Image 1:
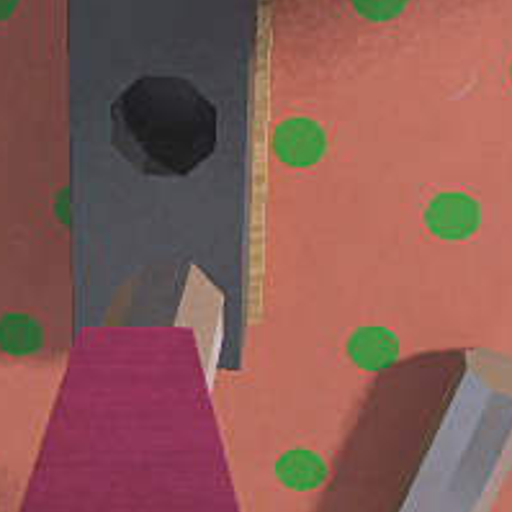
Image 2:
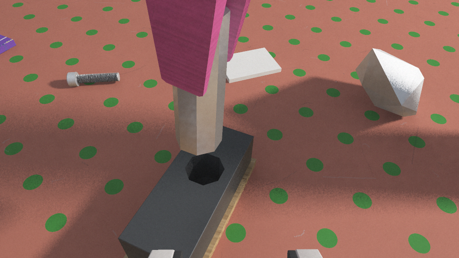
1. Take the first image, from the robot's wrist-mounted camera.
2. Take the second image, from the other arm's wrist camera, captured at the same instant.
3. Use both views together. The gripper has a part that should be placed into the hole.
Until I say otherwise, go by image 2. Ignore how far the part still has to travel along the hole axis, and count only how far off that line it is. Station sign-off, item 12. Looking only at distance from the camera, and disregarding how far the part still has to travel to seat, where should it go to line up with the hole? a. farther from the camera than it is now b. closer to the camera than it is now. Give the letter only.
a
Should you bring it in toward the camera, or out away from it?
Out away from it
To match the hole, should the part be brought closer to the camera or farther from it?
Farther
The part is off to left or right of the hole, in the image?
Left
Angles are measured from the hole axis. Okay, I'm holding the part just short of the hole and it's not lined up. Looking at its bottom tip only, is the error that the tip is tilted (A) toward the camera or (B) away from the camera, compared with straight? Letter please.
A
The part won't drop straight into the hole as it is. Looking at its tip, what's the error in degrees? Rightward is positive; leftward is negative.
-3°
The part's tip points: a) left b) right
a
